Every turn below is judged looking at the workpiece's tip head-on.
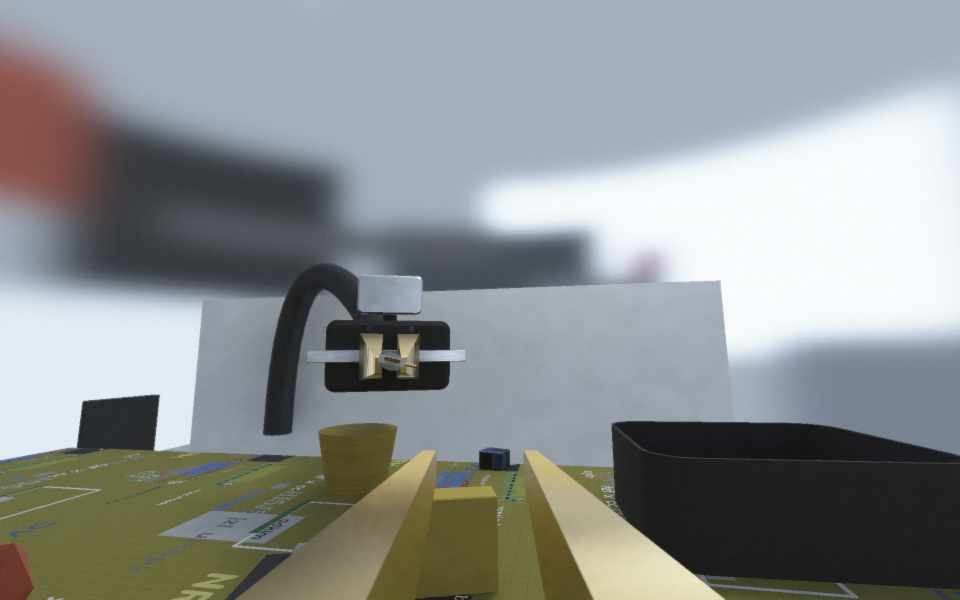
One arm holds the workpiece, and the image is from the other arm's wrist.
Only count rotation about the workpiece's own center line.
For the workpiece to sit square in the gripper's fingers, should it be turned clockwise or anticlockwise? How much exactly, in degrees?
anticlockwise, 14°
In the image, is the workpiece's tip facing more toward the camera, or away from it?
toward
